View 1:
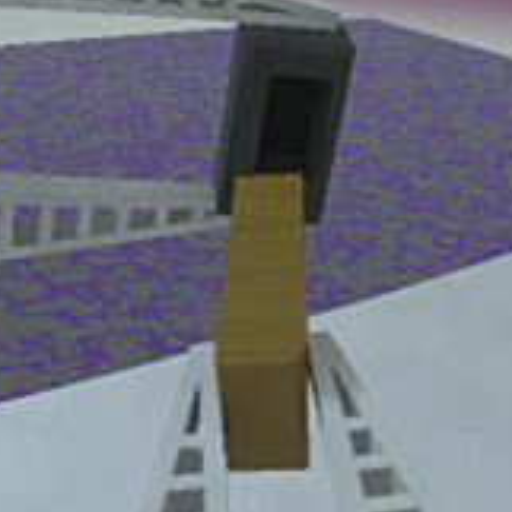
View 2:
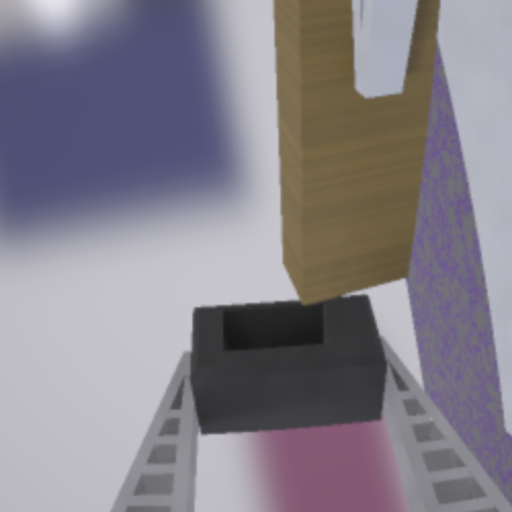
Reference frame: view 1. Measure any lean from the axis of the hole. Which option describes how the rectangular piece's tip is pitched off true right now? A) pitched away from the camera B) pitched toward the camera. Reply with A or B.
A
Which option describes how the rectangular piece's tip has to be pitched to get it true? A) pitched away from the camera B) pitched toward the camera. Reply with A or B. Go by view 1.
B
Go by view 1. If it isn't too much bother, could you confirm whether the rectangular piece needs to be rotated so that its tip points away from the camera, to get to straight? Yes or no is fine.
No
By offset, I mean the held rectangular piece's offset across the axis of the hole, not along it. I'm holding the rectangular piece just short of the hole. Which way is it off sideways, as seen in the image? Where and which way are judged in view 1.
Left.
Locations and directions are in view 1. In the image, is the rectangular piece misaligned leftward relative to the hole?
Yes
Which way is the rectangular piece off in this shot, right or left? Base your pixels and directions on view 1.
It's off to the left.
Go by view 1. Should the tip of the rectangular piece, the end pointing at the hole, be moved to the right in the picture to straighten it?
No
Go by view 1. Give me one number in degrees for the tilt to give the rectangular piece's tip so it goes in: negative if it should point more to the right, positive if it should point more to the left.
+6°
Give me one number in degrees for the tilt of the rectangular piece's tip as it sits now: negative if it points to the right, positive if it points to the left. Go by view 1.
-6°
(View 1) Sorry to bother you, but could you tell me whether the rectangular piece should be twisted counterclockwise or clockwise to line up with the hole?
Clockwise
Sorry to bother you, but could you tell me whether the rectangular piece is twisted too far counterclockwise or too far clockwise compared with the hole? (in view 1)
Counterclockwise
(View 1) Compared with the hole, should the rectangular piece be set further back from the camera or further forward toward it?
Further forward
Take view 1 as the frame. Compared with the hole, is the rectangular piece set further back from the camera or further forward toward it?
Further back
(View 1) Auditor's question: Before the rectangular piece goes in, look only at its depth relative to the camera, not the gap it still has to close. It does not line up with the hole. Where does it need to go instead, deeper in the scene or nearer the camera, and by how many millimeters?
Nearer the camera, 12.8 mm
